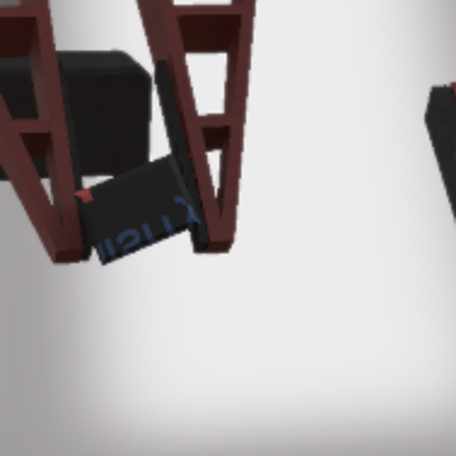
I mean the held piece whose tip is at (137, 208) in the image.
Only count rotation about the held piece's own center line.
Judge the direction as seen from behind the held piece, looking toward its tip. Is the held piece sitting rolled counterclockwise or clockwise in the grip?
Clockwise
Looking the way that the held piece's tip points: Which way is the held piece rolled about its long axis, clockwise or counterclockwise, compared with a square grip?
Clockwise
